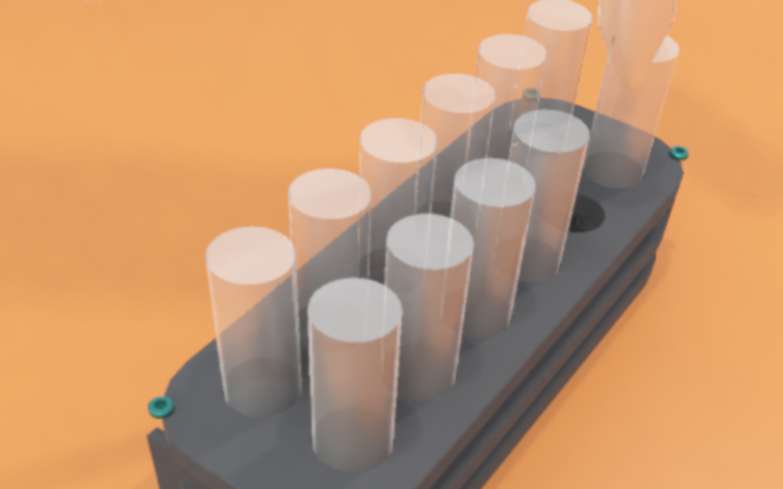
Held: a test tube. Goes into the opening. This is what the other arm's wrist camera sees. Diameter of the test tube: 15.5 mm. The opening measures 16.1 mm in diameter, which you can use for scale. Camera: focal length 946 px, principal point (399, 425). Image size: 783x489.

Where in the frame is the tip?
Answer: (630, 84)
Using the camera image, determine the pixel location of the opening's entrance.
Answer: (572, 212)
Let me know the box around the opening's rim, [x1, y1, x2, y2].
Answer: [539, 192, 605, 232]
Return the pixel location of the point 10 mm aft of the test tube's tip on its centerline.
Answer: (634, 40)
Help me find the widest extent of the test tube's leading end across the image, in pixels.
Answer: 18 px
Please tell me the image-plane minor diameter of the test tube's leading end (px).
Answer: 8 px
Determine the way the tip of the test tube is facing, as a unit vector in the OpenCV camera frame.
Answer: [0.10, 0.69, 0.72]
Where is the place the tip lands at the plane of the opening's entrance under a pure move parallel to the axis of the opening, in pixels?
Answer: (599, 206)
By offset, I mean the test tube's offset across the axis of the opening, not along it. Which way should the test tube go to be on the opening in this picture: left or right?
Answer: left
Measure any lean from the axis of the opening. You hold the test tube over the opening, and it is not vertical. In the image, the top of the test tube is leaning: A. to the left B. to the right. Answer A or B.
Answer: A
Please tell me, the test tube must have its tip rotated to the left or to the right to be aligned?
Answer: To the left.
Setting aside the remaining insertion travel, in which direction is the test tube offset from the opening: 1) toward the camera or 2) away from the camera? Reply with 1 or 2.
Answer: 2
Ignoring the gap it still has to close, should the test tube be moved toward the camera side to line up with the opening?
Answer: Yes
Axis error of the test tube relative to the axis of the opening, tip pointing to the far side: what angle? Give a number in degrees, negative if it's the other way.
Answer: -1
